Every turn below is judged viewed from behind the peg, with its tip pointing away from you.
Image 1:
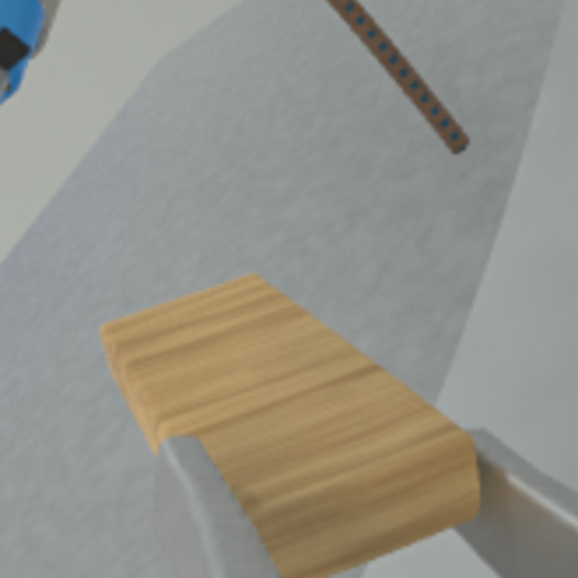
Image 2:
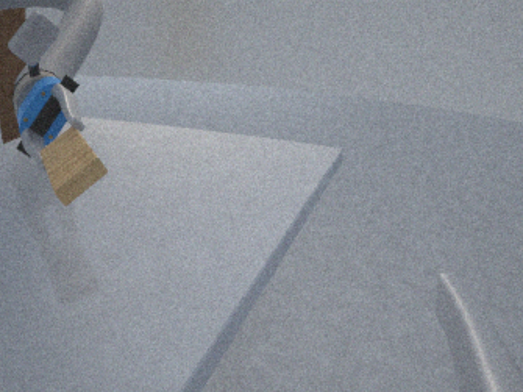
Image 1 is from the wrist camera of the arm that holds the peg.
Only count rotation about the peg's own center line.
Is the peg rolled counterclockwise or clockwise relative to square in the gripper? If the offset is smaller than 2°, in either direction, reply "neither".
Counterclockwise
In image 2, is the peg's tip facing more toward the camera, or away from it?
Toward
